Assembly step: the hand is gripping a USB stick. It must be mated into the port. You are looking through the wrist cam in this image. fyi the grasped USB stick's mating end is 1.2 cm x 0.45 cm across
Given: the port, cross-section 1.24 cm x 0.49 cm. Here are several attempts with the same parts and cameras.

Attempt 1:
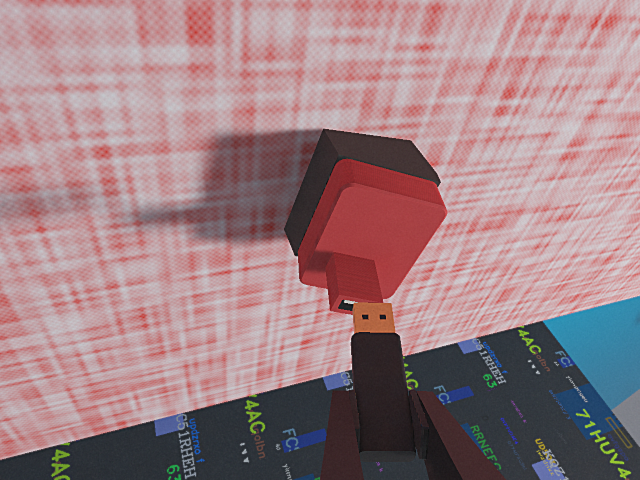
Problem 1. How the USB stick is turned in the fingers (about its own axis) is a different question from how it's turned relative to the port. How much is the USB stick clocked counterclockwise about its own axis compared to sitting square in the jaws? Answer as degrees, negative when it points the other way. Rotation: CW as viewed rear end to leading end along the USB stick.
0.0
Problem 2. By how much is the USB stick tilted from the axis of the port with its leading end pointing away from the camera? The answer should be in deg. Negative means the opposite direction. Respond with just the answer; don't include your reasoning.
-0.8
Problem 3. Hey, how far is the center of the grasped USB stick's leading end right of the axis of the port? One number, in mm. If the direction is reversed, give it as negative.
4.9
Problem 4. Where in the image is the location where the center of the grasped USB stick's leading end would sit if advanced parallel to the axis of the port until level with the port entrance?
x=368, y=287

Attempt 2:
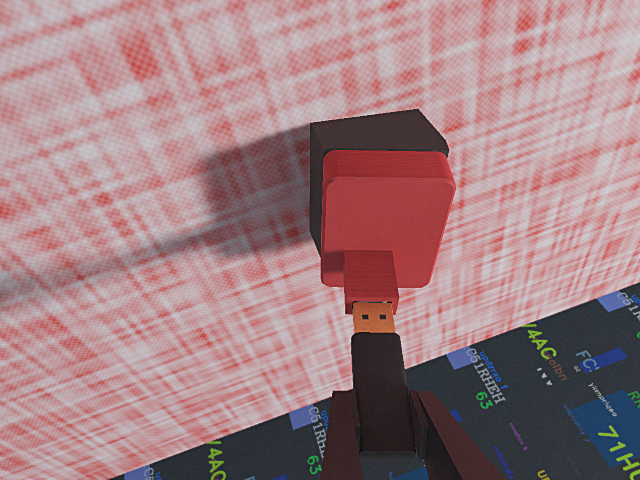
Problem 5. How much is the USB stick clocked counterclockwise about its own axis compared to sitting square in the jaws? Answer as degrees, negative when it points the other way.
0.0
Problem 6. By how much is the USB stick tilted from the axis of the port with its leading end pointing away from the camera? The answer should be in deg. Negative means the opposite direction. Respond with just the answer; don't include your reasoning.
0.0
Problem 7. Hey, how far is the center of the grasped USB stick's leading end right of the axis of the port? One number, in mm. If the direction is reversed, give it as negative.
0.0
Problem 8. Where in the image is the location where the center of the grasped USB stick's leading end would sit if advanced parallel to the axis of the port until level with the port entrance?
x=371, y=306

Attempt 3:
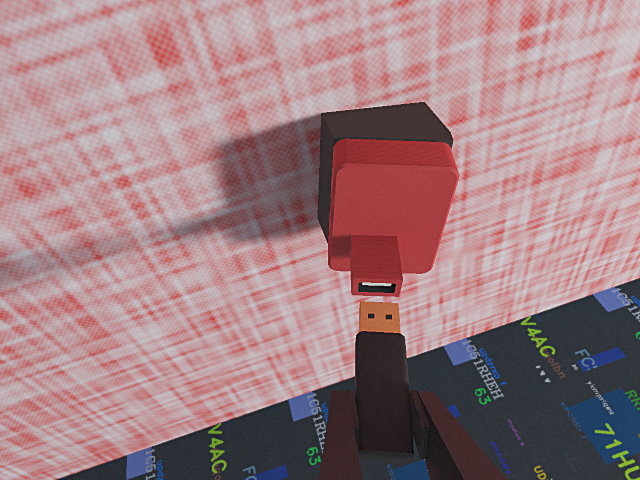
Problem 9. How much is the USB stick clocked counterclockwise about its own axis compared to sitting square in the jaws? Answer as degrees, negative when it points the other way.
0.0
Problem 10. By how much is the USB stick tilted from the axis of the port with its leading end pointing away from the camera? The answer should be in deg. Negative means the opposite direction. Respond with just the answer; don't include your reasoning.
-0.2
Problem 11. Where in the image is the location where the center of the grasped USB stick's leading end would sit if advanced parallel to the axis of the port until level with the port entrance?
x=376, y=283

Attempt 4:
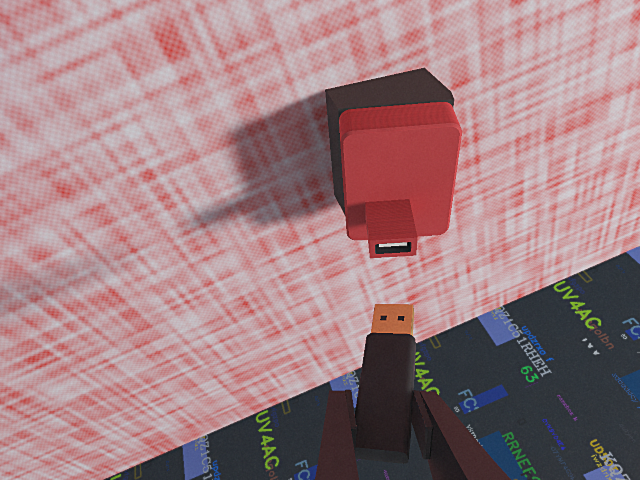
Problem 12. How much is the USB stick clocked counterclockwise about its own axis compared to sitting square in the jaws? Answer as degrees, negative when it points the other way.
13.5
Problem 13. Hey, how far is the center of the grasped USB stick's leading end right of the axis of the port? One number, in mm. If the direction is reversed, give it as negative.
-2.5
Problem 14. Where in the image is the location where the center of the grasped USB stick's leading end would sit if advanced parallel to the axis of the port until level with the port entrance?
x=386, y=254

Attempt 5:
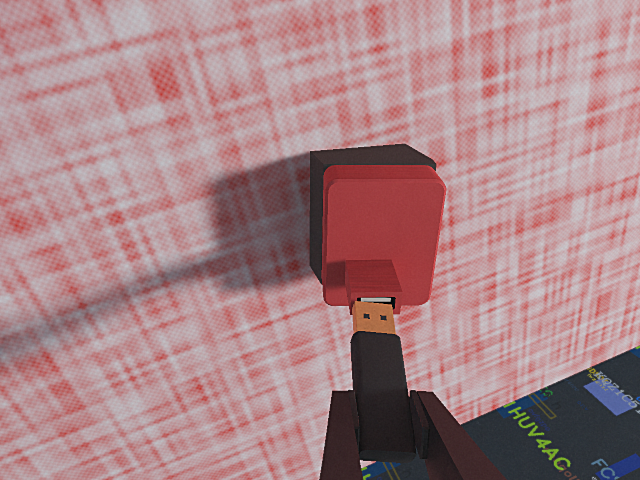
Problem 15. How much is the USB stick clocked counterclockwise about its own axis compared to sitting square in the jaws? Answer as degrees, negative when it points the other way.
-7.9
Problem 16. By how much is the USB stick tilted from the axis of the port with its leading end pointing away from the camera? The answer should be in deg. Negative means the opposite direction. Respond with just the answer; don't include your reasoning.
-15.7
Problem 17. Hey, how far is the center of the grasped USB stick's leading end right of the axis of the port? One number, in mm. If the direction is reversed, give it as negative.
-1.5
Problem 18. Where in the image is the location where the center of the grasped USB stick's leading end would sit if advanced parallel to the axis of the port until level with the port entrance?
x=370, y=302

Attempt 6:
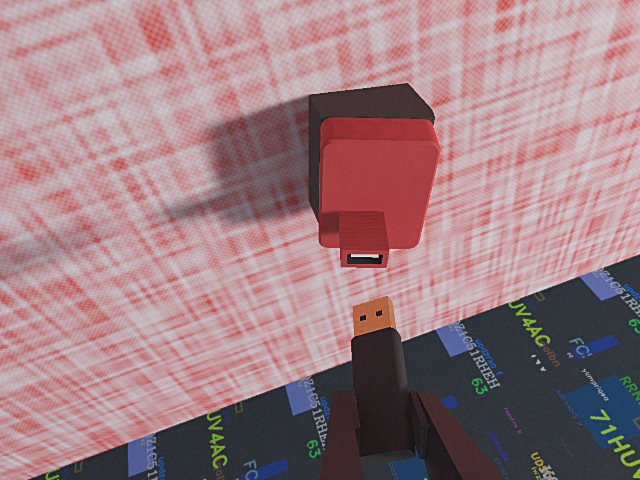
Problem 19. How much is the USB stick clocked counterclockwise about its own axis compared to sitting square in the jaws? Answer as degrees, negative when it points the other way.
28.9
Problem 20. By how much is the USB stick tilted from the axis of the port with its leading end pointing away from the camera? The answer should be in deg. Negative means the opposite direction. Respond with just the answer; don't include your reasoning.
-2.2
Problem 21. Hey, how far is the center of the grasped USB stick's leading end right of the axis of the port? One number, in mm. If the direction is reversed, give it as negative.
1.1
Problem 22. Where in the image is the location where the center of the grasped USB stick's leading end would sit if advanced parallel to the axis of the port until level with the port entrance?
x=367, y=256

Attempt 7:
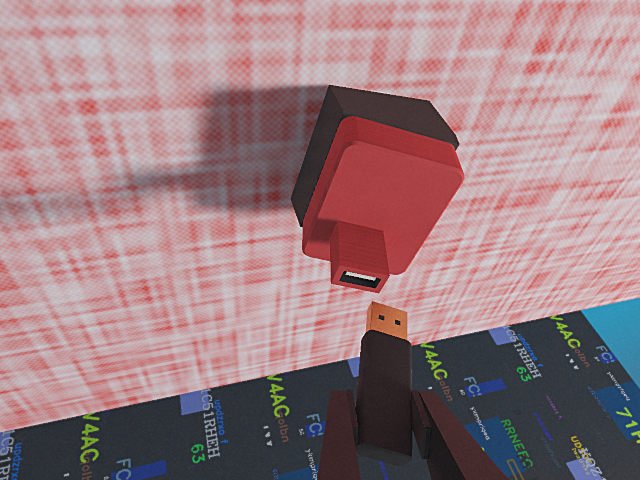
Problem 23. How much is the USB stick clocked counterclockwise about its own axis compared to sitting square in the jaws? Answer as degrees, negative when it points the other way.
-16.2
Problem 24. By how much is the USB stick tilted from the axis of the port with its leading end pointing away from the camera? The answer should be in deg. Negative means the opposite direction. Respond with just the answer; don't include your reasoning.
3.4
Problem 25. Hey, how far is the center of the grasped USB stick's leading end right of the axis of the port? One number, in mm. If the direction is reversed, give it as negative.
7.4
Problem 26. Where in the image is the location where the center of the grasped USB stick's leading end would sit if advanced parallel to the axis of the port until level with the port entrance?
x=385, y=298

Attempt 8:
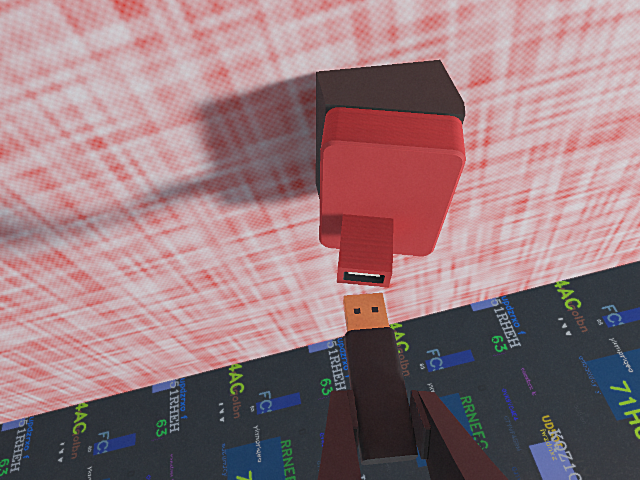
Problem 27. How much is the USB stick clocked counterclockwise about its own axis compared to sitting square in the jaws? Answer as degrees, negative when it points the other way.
0.5
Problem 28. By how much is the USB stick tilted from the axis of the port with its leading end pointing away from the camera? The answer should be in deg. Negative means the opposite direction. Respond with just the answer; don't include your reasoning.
-1.0
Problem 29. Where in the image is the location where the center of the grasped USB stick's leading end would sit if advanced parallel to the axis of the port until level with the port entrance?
x=363, y=285
